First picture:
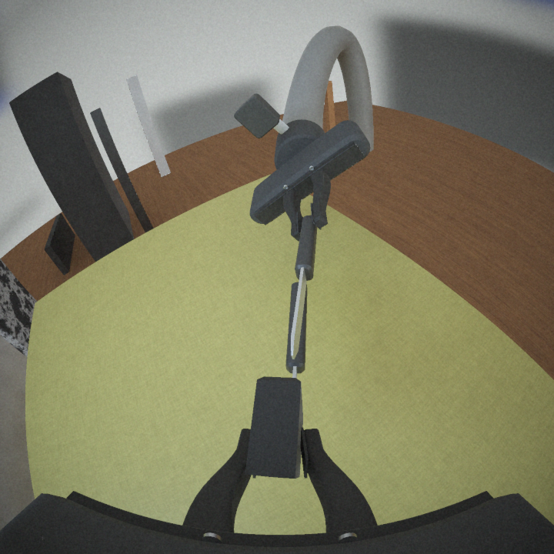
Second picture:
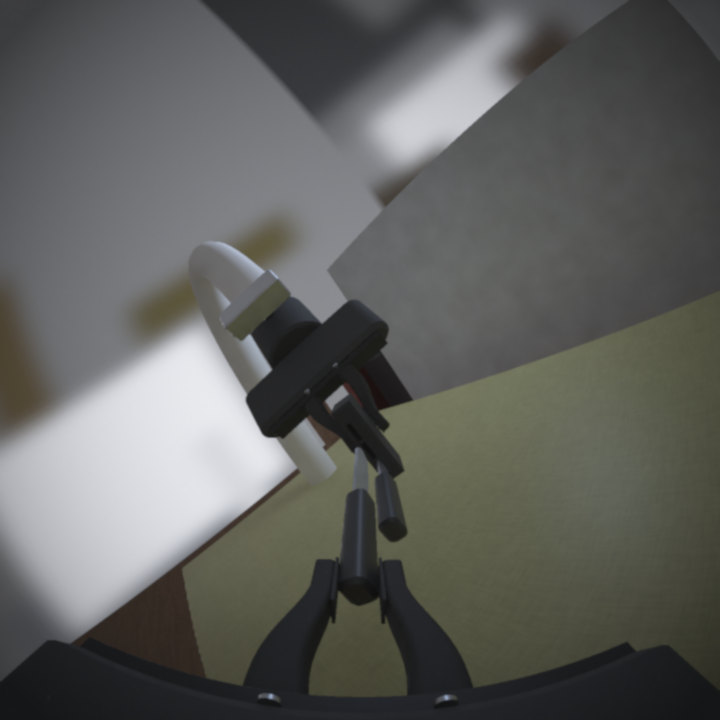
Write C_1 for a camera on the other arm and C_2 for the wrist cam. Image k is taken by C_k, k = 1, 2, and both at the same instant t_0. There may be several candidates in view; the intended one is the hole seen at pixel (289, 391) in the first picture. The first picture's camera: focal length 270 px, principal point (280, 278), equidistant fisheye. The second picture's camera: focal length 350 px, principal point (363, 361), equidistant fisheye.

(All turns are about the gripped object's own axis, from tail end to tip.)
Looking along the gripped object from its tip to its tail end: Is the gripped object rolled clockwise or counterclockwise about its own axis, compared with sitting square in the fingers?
clockwise

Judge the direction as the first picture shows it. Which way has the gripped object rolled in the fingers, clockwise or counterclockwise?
clockwise

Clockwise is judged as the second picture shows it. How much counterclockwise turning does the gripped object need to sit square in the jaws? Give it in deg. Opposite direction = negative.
-30.3

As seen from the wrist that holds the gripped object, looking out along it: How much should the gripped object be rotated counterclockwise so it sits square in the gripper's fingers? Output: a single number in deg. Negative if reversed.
-30.3
